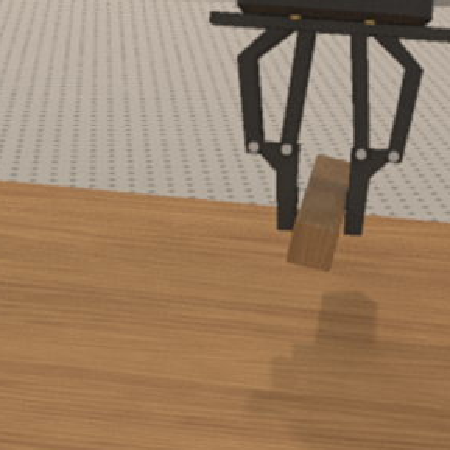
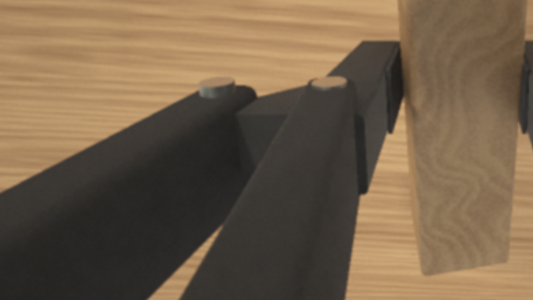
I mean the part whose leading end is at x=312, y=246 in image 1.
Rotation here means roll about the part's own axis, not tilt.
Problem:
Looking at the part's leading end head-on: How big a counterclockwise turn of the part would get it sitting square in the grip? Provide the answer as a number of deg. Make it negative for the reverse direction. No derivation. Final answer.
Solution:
+11
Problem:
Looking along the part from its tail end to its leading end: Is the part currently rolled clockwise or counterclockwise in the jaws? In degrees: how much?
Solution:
Counterclockwise, 11°
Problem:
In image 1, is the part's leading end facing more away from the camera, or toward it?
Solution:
Toward
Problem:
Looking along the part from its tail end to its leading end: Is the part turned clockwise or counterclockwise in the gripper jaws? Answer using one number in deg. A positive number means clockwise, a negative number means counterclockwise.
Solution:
-11
